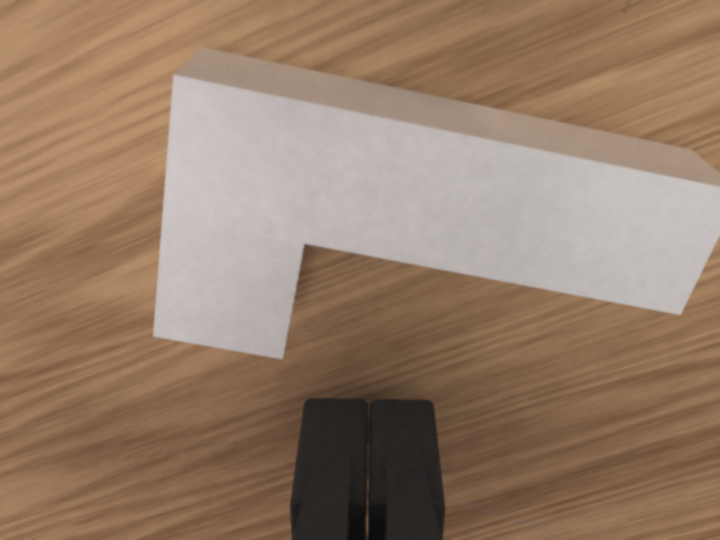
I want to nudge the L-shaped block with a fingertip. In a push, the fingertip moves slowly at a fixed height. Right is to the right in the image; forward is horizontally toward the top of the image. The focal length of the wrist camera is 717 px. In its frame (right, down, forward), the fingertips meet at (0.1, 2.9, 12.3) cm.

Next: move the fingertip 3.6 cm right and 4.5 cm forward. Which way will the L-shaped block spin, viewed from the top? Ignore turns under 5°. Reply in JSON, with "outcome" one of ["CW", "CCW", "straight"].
{"outcome": "CCW"}

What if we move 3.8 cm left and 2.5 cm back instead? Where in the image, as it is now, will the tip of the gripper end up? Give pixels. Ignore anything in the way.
(167, 534)
